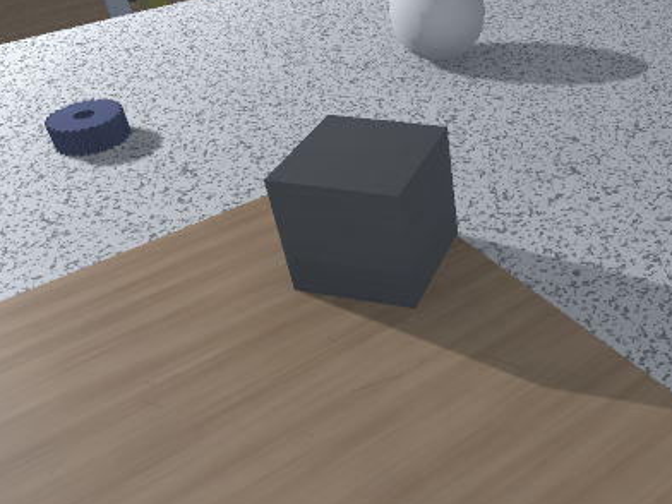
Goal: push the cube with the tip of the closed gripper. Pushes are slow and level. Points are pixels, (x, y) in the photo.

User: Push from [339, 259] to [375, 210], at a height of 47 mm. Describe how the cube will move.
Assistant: It slides, and turns counterclockwise by about 15° (seen from above).
